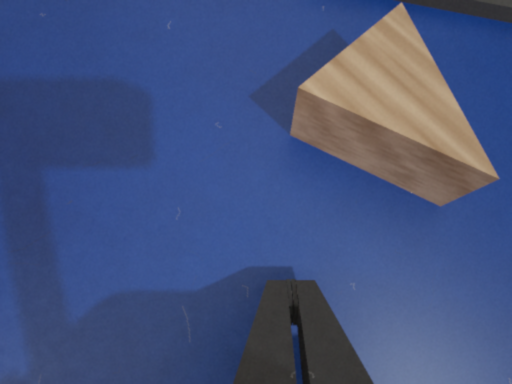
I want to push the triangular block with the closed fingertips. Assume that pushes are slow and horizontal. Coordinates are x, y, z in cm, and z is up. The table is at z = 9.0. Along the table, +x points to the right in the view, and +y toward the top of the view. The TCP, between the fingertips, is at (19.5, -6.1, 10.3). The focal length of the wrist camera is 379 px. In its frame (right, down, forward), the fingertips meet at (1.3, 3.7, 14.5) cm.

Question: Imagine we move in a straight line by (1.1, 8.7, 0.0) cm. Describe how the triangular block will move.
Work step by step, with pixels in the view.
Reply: The push goes from (290, 288) to (312, 83).
In the view, it goes mostly up.
The center of mass is at (379, 113). Projected to the push's height, it's at (373, 122).
The push's line passes left of the center of mass.
Pushing up, left of the center of mass, turns it clockwise.
Answer: It slides, and turns clockwise by about 40° (seen from above).
